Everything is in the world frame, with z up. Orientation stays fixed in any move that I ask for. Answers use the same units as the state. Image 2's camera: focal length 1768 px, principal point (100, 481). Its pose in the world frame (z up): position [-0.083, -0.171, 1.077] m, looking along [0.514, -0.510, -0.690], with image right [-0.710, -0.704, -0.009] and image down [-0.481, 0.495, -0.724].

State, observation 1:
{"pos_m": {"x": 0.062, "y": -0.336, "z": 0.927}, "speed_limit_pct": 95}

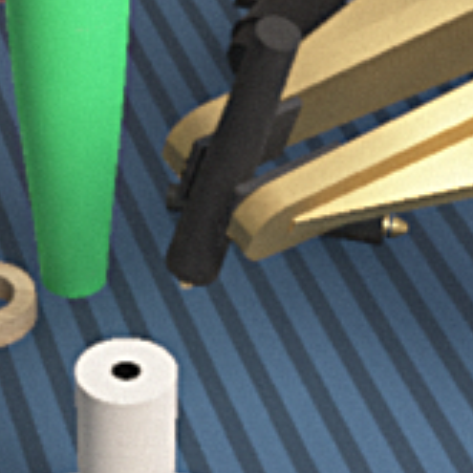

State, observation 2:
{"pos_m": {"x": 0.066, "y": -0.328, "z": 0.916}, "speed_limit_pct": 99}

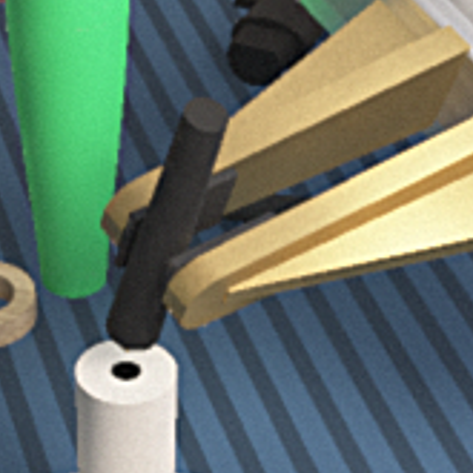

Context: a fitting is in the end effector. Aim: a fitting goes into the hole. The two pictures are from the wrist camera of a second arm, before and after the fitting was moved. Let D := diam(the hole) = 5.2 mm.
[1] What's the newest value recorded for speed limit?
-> 99%

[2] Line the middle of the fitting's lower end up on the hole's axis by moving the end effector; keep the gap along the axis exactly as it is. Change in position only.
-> {"x": 0.000, "y": 0.000, "z": 0.000}

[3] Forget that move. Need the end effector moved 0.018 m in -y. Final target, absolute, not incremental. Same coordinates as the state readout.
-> {"x": 0.066, "y": -0.346, "z": 0.916}

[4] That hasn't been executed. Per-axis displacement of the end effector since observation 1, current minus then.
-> {"x": 0.004, "y": 0.008, "z": -0.011}
